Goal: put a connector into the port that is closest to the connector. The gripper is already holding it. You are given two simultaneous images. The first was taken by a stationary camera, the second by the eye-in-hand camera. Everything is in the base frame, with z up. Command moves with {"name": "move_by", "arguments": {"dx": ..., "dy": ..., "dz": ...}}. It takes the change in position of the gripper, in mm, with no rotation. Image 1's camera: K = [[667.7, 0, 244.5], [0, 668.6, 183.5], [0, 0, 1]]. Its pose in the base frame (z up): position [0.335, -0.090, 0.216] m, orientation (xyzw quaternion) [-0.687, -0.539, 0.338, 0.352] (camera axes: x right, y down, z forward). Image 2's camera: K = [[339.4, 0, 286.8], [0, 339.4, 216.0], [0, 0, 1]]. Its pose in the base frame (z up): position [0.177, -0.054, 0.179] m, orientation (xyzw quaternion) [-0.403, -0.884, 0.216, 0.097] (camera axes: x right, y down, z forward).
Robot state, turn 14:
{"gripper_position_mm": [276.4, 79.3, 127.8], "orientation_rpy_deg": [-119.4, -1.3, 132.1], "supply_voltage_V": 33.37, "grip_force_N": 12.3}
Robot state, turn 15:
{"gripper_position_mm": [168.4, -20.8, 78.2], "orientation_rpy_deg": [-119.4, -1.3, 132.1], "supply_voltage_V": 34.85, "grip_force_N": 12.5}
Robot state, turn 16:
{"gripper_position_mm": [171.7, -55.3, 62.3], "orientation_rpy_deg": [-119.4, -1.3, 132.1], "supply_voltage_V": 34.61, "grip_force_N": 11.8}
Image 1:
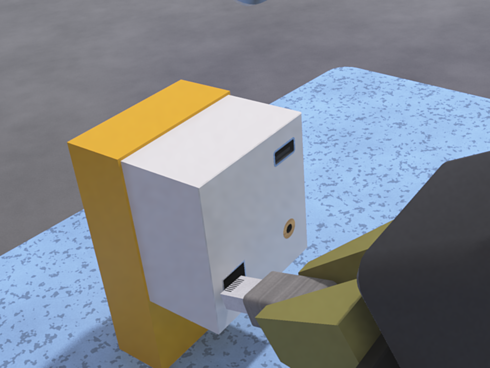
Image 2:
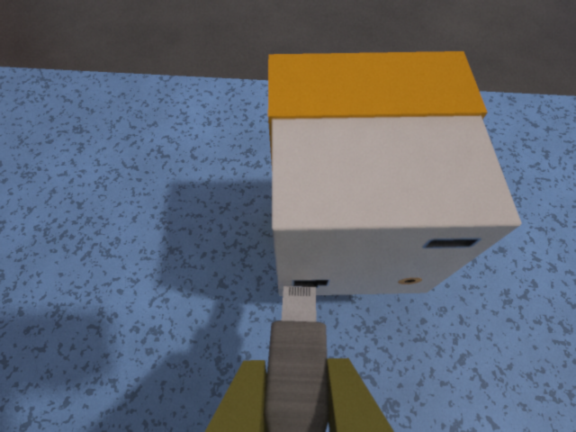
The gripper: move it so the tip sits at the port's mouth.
{"name": "move_by", "arguments": {"dx": -4.4, "dy": 1.5, "dz": 2.4}}
